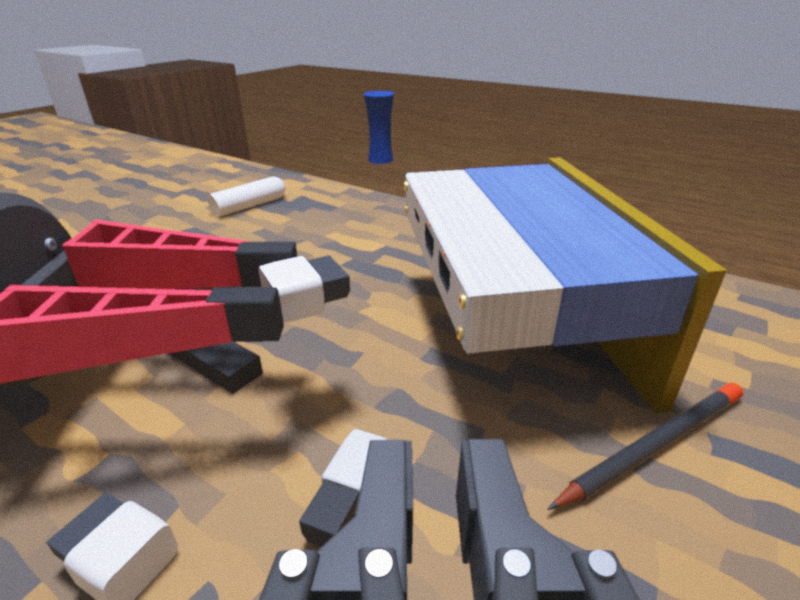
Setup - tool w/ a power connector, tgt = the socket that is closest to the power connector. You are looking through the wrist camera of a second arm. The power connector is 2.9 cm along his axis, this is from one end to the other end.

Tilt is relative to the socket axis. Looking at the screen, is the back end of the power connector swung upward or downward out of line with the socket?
downward

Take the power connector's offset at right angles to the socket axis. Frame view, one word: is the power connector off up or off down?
up

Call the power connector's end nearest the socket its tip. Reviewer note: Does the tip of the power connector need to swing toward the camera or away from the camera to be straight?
The tip needs to swing 18.3° toward the camera.

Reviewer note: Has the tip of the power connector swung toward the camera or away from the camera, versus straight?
The tip has swung 18.3° away from the camera.

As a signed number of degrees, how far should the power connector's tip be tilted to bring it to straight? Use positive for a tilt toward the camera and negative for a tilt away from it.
+18.3°
